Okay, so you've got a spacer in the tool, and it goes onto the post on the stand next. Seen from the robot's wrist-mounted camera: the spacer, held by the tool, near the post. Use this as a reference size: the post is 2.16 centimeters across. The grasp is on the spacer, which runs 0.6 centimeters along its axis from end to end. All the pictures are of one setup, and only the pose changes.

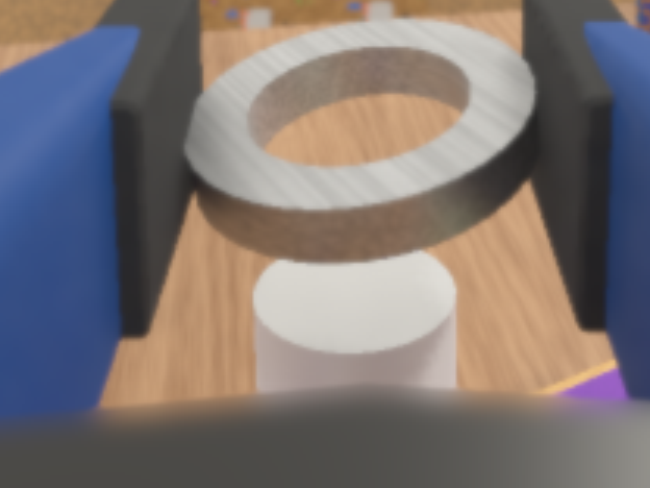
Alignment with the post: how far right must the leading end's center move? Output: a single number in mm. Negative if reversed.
-1.5

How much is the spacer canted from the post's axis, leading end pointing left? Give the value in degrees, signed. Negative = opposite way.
-7
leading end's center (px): (366,152)

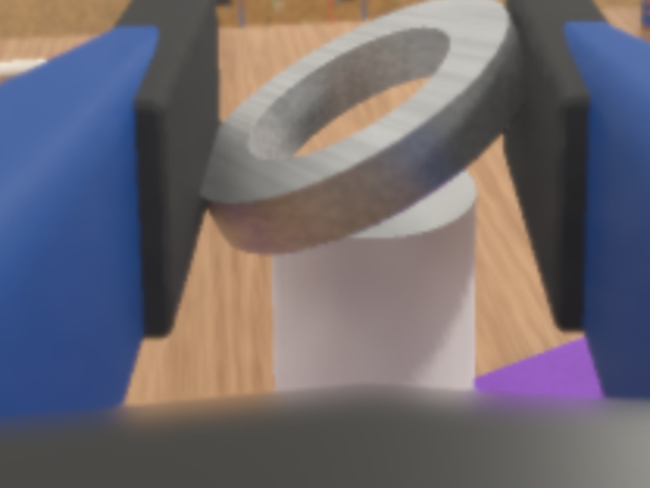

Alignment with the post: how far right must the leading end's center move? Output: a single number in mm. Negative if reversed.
-0.3

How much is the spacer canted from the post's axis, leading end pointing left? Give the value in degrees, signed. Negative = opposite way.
-27
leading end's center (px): (376,139)

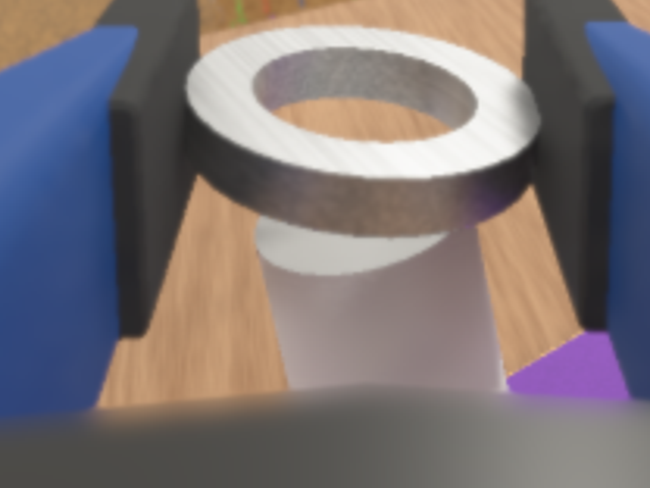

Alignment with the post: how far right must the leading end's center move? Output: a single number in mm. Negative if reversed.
-1.1

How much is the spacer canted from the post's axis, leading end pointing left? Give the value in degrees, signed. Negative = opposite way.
16
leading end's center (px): (359,145)

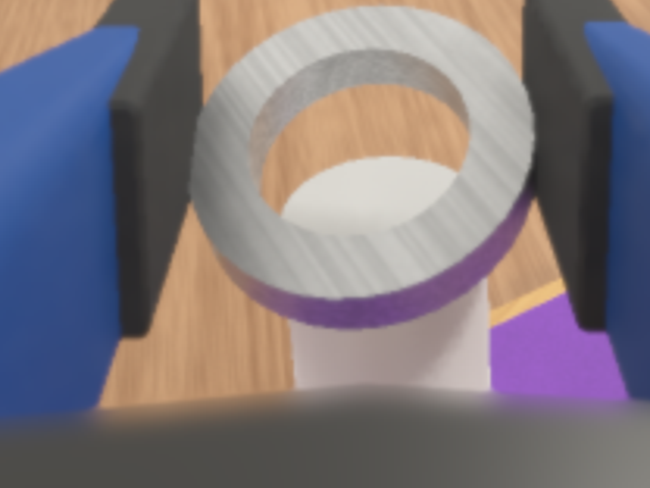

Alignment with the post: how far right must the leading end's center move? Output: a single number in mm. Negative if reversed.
1.3

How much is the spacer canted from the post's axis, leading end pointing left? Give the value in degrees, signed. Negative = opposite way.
-7
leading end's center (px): (367,170)

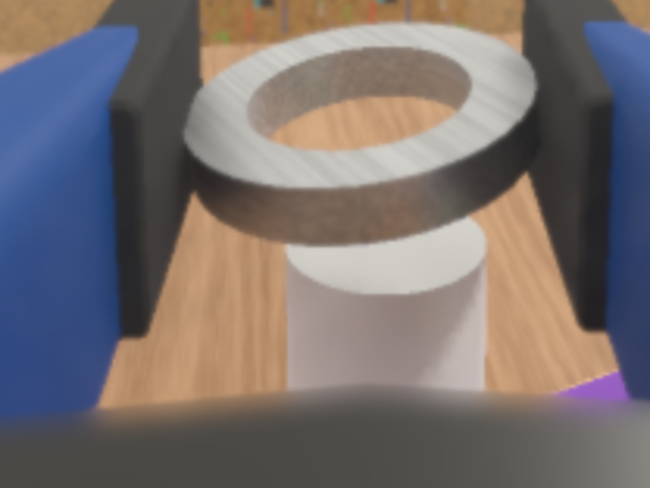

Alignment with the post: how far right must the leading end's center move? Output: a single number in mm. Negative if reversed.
2.0

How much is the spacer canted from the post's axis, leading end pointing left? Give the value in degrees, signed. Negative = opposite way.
-7
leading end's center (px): (366,147)

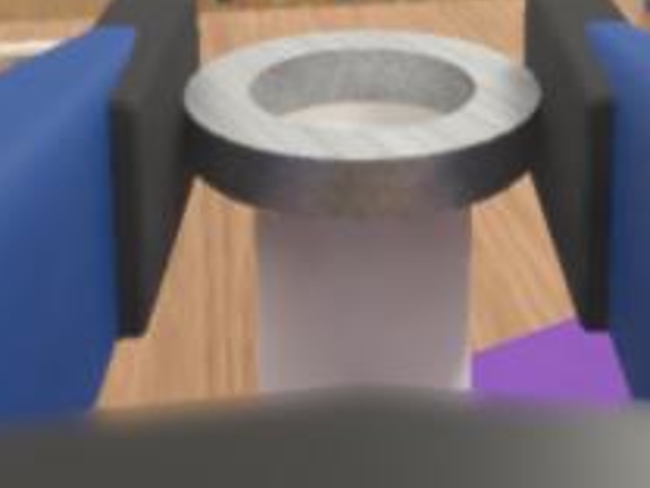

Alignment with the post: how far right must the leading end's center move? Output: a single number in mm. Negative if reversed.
0.0

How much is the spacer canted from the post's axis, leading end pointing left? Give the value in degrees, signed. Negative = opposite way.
0
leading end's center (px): (362,141)

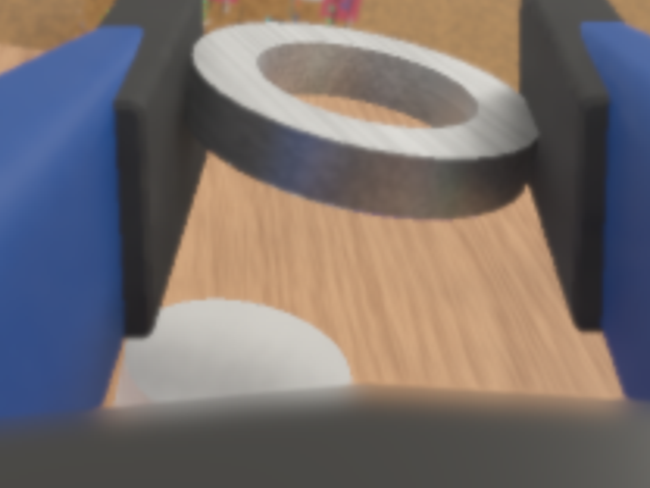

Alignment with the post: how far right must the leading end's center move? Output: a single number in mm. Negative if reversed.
-6.5

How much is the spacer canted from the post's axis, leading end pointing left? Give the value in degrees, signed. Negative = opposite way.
1
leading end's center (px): (355,138)

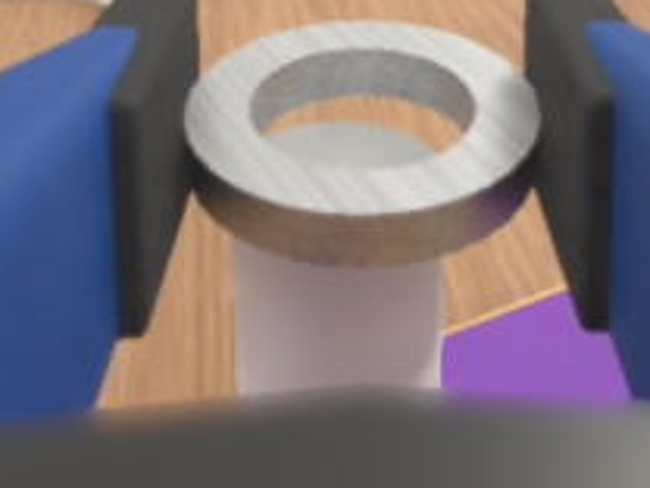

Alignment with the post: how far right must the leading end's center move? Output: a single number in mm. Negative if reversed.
-2.5

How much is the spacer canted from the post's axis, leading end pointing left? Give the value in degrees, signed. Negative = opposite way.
0
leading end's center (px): (362,154)
